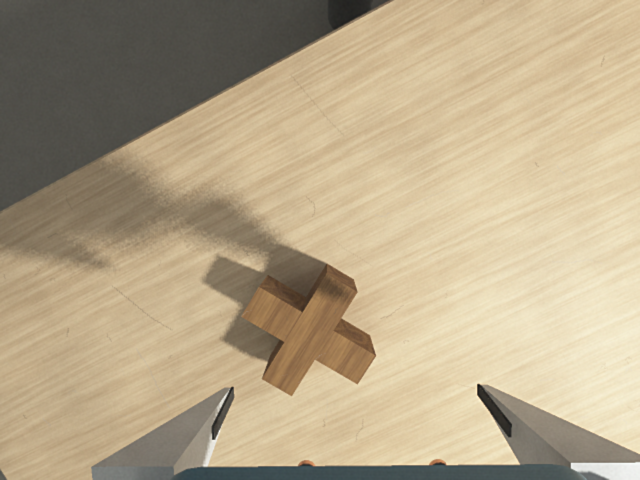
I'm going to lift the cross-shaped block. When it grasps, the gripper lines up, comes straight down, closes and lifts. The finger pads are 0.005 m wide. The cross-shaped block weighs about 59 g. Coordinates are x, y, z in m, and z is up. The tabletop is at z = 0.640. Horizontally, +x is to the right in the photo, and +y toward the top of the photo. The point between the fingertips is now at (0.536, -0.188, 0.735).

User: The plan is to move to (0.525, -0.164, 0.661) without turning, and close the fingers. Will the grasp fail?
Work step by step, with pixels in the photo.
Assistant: Open fingertips: (245, 293) and (415, 290)
Their height above the table: 0.021 m
Way in: clear.
The fingers overlap it by 0.013 m from their tips.
They meet a corner or a slope.
That's too steep for friction to hold.
Answer: Yes
